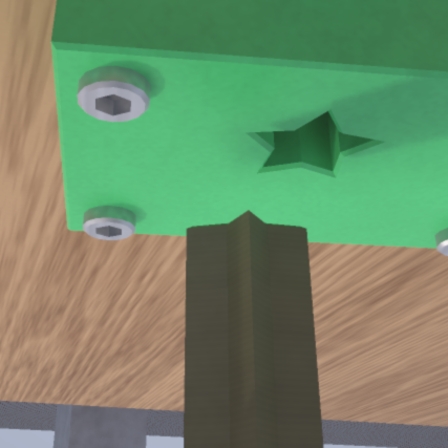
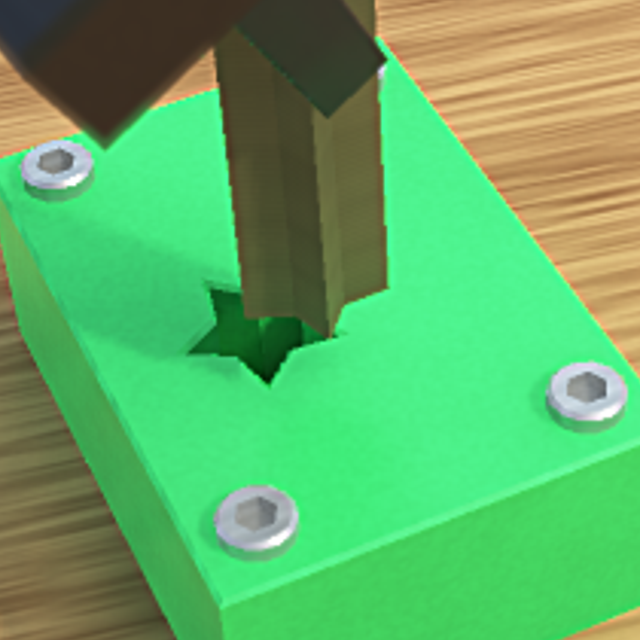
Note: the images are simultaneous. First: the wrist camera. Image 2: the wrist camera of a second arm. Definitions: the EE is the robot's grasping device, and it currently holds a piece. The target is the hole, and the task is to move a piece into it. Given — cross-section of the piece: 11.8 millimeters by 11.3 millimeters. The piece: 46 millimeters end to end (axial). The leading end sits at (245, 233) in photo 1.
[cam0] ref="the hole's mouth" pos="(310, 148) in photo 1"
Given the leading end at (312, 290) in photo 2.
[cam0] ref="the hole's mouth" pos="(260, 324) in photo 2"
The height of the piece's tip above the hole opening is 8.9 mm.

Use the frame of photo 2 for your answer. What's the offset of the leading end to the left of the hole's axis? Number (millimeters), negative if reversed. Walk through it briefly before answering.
Leading end at (312, 290), hole at (260, 324)
Gap along the axis ≈ 8.9 mm
Pushed straight in, it lands at (318, 366)
Its miss has a component of 54.2 px right
Scale that way ≈ 11.92 px/mm
Offset = 54.2 / 11.92 = 4.5 mm
=> -4.5

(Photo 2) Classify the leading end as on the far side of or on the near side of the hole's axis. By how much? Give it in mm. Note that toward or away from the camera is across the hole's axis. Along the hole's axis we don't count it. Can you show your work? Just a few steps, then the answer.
Photo 2: leading end at (312, 290), hole at (260, 324)
Photo 1: leading end at (245, 233), hole at (310, 148)
Let g be the gap along the axis, d the offset away from photo 2's camera, and s the offset to the right in photo 2
s ≈ 4.6 mm
In photo 2 it looks 2.2 mm out along the axis: 0.7 g + 0.71 d - 0.01 s = 2.2
In photo 1 it looks -7.2 mm across the axis (right is positive): 0.81 d - 0.59 s = -7.2
Solving: g = 8.8 mm, d = -5.5 mm
=> near side, 5.5 mm

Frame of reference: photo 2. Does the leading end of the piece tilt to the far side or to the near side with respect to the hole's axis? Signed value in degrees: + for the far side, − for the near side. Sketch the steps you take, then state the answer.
If it were straight, the piece would be seen about 45° from end-on
It's seen about 45° from end-on
Its back end leans 45 - 45 = 0°
=> 0

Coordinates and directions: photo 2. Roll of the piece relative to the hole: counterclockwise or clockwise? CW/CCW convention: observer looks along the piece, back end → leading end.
counterclockwise
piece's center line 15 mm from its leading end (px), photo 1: (250, 387)
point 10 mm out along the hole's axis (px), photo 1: (318, 237)
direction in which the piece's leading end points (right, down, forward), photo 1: [0.00, -0.86, 0.51]
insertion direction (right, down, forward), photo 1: [0.00, -0.86, 0.51]
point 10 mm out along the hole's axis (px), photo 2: (250, 238)
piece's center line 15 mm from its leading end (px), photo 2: (300, 149)
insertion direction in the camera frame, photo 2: [0.03, 0.68, 0.74]
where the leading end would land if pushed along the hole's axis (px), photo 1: (243, 155)

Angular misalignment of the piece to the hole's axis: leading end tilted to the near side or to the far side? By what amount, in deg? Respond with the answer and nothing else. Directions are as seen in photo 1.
0°

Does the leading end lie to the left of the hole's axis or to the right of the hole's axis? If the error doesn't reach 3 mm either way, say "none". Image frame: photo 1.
left
